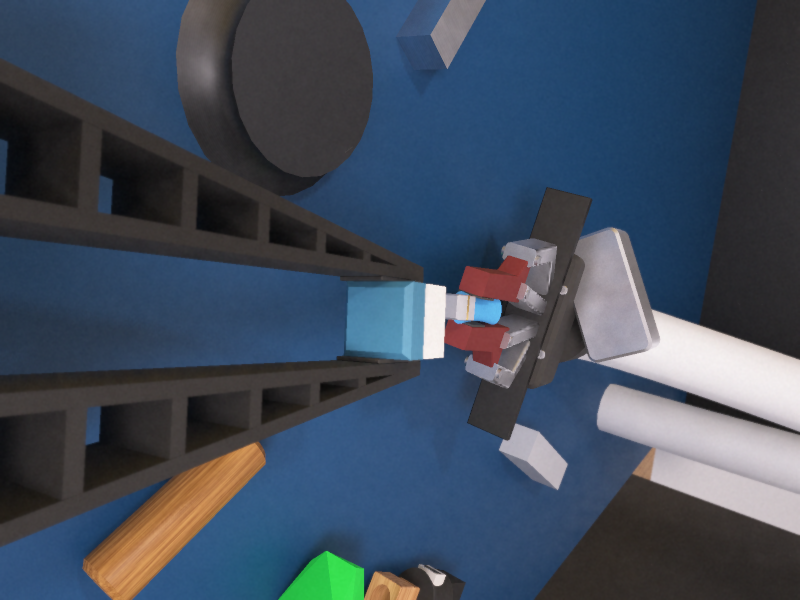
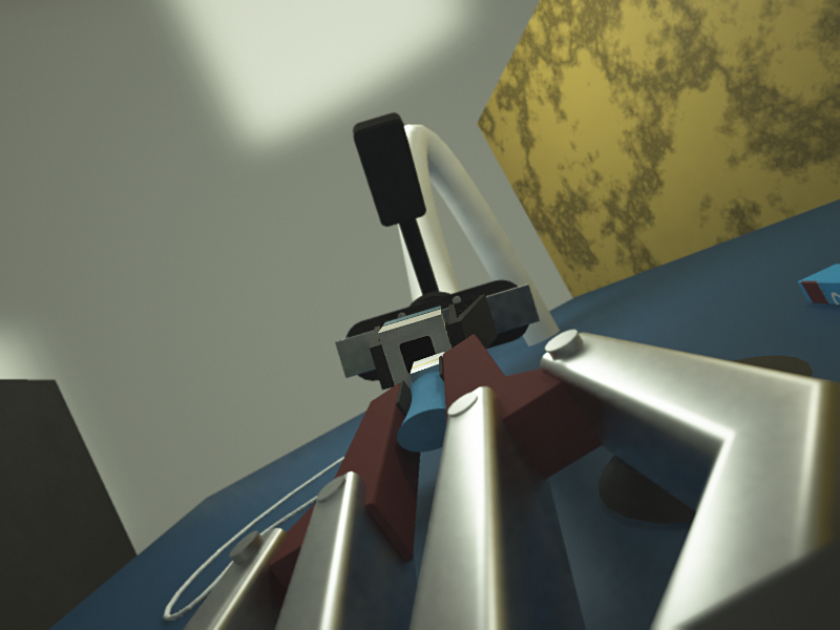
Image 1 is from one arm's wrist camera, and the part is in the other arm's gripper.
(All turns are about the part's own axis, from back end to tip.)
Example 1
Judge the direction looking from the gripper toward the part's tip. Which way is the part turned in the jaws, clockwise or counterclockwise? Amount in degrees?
clockwise, 14 degrees

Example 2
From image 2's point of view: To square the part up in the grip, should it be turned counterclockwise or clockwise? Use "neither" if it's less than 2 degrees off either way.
counterclockwise

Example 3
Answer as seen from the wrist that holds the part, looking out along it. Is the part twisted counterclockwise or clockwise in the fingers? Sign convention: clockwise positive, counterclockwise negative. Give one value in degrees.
14
